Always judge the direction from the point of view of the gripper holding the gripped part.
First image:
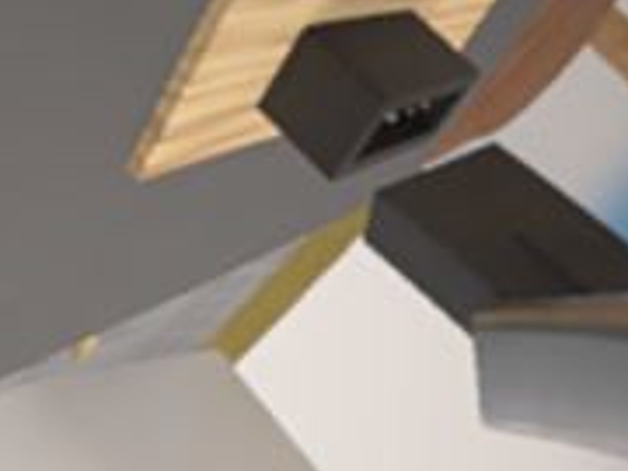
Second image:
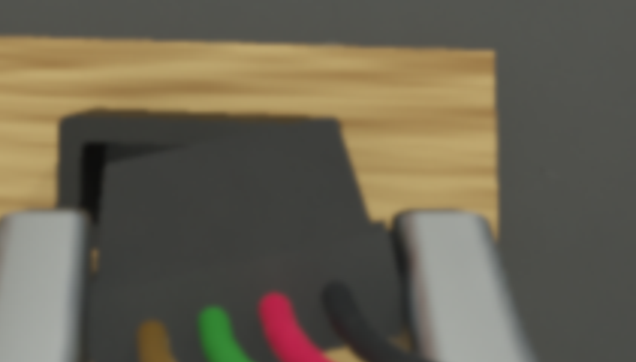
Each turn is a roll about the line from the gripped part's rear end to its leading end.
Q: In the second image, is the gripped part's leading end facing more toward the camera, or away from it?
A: away
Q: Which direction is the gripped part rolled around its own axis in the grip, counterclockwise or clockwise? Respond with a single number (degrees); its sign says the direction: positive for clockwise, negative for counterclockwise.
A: -12.4
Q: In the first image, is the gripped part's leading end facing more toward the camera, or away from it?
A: away
